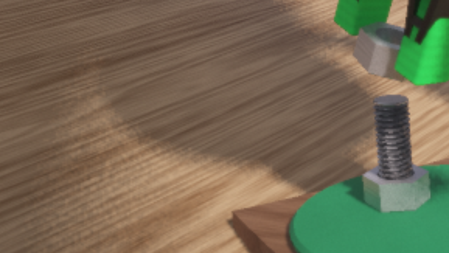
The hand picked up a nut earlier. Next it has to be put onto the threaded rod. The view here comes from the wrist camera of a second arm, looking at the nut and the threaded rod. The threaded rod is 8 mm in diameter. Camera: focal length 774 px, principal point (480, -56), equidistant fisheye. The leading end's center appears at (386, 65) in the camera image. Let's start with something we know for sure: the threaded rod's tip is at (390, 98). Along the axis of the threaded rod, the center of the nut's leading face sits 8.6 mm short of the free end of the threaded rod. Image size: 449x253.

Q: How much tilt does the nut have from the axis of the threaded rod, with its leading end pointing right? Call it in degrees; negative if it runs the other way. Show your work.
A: Leading end at (386, 65)
10 mm back along its center line: (398, 22)
If it were straight, that would be at (384, 18)
The difference has a component of 14.3 px right
At about 4.84 px/mm, that's 14.3 / 4.84 = 3.0 mm
Its rear end leans asin(3.0 / 10) = 17° that way, so its leading end points left
Answer: -17
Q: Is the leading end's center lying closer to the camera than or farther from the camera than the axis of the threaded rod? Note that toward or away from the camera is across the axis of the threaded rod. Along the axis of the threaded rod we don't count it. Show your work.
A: Leading end at (386, 65), threaded rod at (390, 98)
Gap along the axis ≈ 8.6 mm
Pushed straight on, it lands at (389, 104)
Its miss has a component of 5.7 px closer to the camera
Scale that way ≈ 1.22 px/mm
Offset = 5.7 / 1.22 = 4.7 mm
Answer: Closer
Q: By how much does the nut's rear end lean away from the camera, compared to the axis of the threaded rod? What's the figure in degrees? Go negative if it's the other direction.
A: -12
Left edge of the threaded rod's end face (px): (373, 99)
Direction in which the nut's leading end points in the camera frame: [-0.29, 0.93, 0.23]
